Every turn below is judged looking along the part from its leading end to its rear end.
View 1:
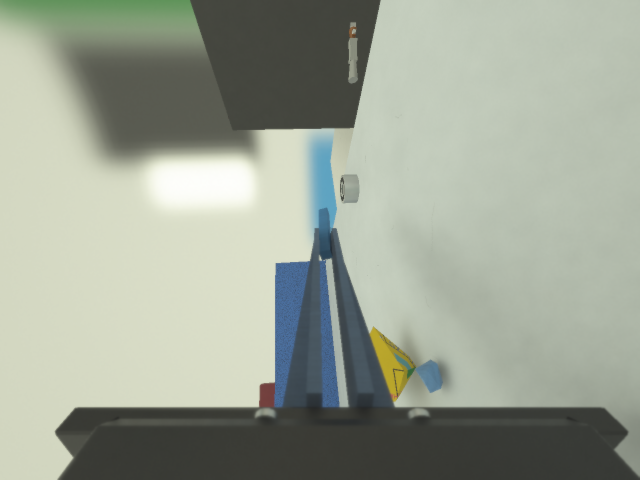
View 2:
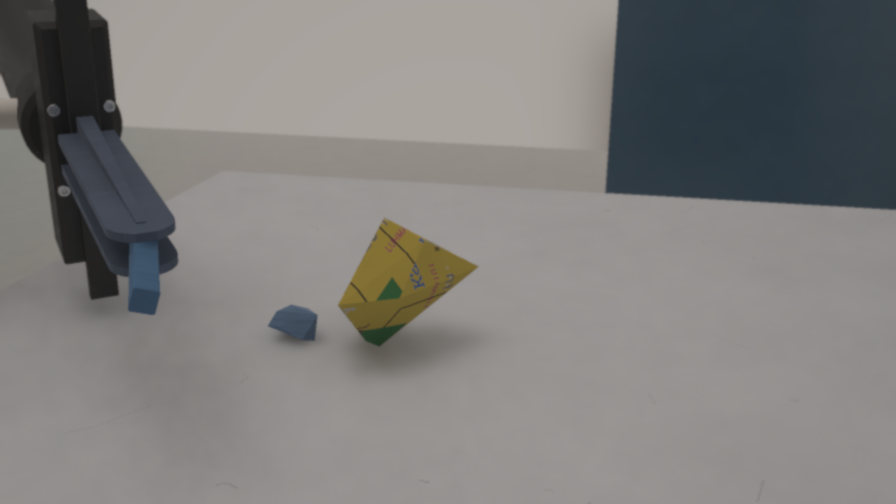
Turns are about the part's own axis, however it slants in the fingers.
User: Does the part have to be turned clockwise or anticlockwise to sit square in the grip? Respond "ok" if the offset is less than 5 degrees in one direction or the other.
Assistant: Anticlockwise
